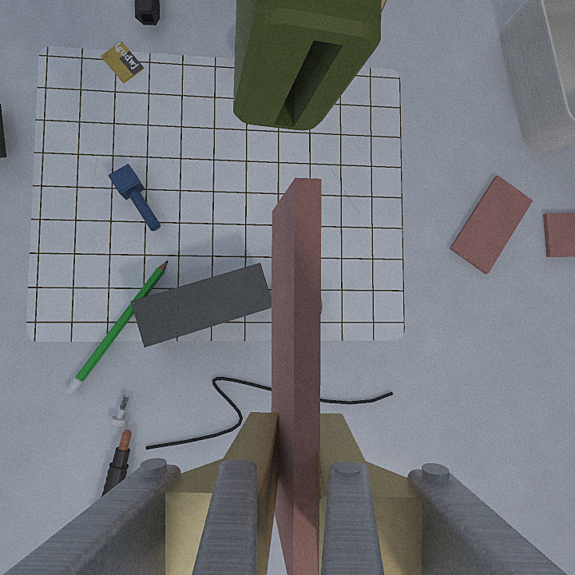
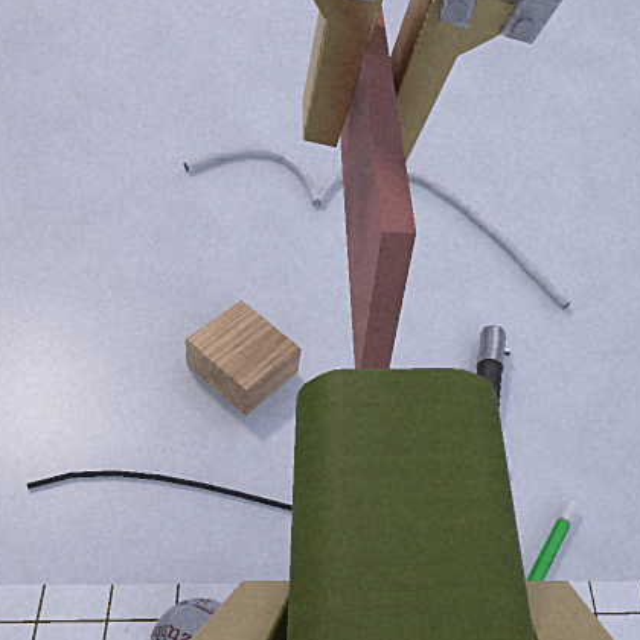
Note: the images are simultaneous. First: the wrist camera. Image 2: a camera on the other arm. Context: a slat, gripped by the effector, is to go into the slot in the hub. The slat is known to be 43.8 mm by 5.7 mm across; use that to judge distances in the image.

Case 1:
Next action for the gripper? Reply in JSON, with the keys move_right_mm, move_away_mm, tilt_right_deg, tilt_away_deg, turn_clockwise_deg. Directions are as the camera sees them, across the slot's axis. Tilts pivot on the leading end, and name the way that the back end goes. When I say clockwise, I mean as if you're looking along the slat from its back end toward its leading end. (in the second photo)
{"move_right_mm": -2.4, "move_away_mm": 1.4, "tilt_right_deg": 2, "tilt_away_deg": -2, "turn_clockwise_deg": 4}

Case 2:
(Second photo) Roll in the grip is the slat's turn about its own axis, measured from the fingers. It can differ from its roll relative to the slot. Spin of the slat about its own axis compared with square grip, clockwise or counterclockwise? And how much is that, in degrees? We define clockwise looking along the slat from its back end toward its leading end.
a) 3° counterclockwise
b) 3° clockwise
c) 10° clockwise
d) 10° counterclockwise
c
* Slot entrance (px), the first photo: (301, 92)
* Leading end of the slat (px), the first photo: (291, 197)
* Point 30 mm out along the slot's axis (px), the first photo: (298, 205)
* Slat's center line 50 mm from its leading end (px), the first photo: (291, 390)
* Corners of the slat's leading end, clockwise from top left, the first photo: (294, 177), (321, 178), (289, 211), (271, 210)
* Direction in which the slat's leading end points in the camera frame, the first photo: [0.00, -1.00, -0.02]
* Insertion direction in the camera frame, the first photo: [0.03, -1.00, 0.03]
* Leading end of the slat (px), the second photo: (383, 323)
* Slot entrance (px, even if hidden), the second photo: (375, 464)
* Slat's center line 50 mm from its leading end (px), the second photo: (367, 158)
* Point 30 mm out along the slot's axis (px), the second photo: (370, 322)
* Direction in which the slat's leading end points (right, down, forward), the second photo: [0.10, 0.74, -0.67]
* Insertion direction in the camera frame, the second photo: [0.06, 0.77, -0.64]
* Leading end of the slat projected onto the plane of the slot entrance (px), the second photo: (390, 459)
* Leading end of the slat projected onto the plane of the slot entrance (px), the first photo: (294, 88)
